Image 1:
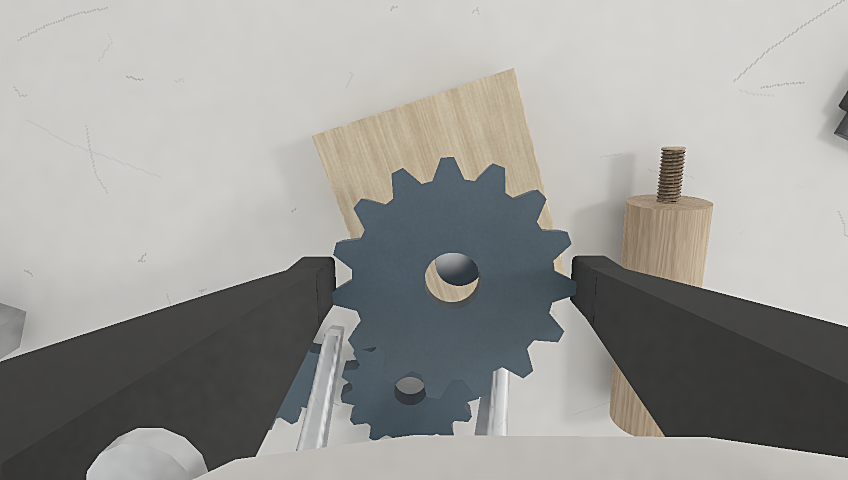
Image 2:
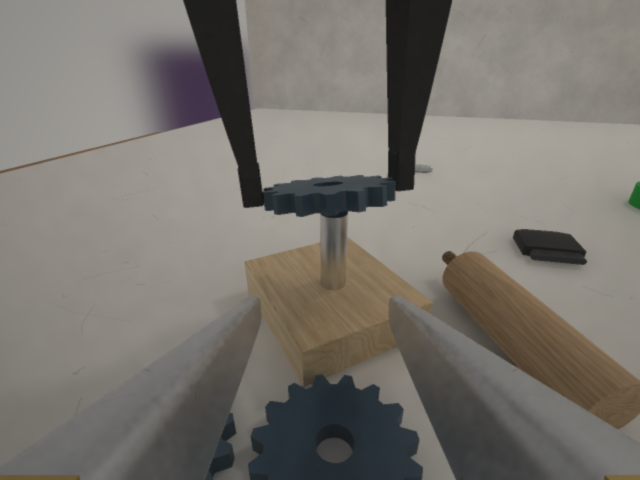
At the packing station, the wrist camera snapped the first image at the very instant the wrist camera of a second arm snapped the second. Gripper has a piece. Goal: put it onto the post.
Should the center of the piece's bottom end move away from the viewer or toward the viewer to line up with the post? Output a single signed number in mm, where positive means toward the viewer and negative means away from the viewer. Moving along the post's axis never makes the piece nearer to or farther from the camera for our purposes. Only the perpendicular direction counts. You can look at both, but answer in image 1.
+0.6

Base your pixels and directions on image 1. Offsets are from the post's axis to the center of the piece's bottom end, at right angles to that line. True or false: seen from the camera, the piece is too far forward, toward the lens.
False

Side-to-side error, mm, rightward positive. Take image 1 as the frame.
-2.7 mm

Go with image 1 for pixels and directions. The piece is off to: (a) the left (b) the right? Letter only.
a

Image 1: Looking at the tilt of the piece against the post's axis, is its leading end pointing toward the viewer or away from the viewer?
Away

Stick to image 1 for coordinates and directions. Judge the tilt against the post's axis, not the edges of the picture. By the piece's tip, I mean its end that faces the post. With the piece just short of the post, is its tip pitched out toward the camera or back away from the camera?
Back away from the camera
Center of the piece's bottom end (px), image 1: (451, 275)
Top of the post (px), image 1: (459, 263)
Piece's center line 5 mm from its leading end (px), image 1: (452, 279)
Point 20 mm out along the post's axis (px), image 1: (467, 292)
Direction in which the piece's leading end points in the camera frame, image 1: [0.03, -0.09, 1.00]
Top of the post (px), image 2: (334, 212)
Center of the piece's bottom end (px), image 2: (329, 201)
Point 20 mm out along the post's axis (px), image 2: (334, 169)
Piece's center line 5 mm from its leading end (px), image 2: (328, 190)
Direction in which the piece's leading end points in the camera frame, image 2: [0.08, 0.95, 0.30]
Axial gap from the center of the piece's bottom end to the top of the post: 6.0 mm
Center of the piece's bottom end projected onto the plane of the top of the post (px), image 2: (329, 213)
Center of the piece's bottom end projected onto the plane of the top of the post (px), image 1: (450, 267)
